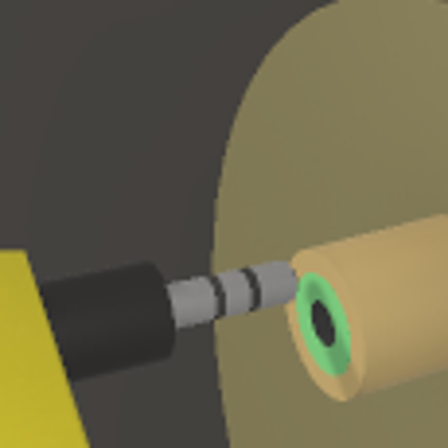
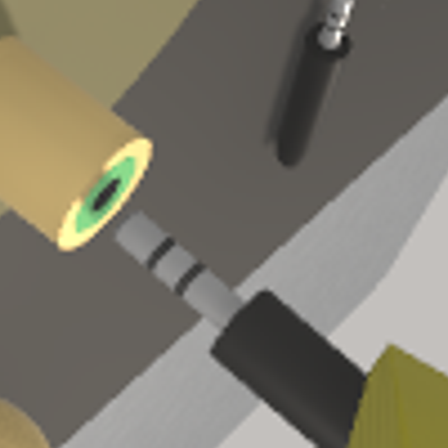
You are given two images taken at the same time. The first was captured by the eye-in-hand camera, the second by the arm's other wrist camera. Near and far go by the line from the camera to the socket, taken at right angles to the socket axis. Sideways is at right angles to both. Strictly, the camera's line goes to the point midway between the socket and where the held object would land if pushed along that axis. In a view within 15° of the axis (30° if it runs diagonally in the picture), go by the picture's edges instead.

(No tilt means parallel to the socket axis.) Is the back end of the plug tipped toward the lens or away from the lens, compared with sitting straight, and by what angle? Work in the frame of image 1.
Toward the lens, 2°
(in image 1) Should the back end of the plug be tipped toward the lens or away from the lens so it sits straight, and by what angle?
Away from the lens, 2°
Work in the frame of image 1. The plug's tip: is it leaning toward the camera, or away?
away
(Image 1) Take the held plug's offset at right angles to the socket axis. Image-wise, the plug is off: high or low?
High
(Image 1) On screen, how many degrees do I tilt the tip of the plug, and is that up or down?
2°, up
